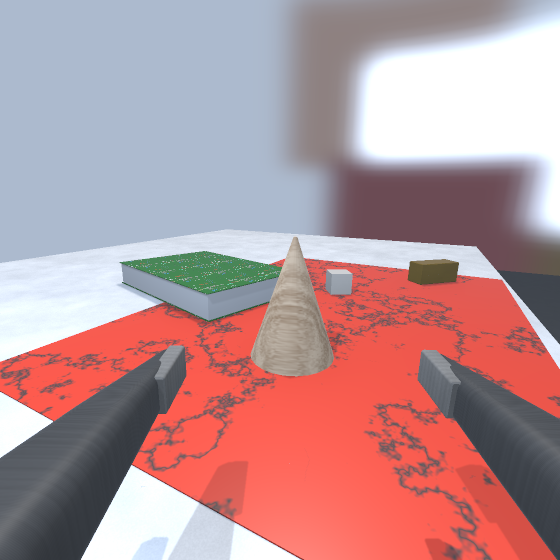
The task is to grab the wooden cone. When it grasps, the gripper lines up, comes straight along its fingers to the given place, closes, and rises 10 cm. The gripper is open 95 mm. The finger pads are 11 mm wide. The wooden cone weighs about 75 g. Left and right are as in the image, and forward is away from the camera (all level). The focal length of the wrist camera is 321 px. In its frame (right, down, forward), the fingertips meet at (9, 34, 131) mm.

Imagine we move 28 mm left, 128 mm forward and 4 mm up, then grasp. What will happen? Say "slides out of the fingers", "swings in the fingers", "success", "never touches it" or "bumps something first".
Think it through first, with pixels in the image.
Open fingertips: (196, 275) and (316, 277)
Their height above the table: 65 mm
Way in: clear.
The fingers overlap it by 17 mm from their tips.
Width at the pads: 28 mm
Once gripped, the pads press on it about 20° from head-on.
Weight: about 75 g
Center of mass: (292, 325)
The pads can hold that.
Answer: success

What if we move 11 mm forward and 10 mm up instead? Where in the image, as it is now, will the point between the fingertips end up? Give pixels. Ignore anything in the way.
(301, 329)

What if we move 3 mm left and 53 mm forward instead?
(291, 316)

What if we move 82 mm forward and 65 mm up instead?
(296, 197)

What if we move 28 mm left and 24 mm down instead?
(234, 412)

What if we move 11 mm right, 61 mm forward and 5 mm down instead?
(313, 318)

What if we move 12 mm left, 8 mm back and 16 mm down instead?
(273, 409)

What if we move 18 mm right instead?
(345, 363)
